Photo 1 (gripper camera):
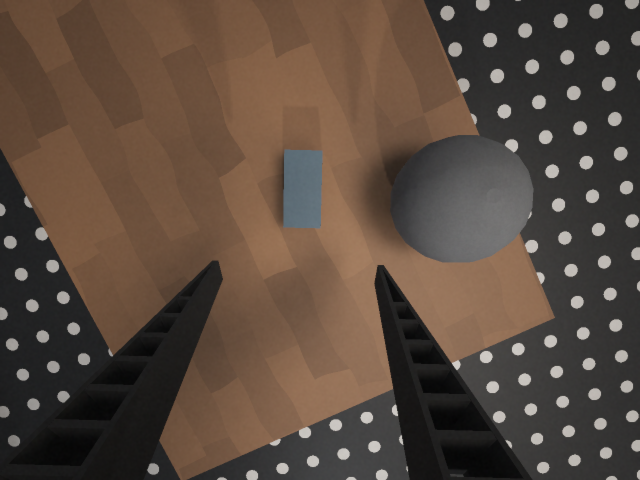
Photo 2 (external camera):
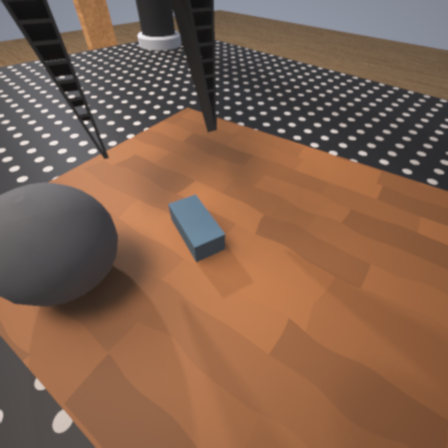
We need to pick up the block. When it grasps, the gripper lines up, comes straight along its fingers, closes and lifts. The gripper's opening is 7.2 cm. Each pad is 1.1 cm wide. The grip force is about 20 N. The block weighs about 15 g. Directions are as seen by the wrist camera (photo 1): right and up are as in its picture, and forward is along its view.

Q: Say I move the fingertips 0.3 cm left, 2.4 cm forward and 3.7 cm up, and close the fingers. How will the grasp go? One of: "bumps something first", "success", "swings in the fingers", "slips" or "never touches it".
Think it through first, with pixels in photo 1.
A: Open fingertips: [230, 199] and [360, 202]
Their height above the table: 2.5 cm
Way in: clear.
Between the pads: nothing. They close 0.6 cm short of it.
Answer: never touches it

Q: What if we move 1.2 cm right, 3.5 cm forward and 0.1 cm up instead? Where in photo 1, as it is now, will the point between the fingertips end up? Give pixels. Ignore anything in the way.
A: [323, 263]

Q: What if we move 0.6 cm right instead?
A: [311, 272]

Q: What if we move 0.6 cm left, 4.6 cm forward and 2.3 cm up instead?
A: [294, 226]

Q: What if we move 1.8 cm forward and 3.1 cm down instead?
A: [301, 325]

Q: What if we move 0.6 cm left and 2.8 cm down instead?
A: [284, 332]

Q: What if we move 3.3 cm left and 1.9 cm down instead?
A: [227, 314]
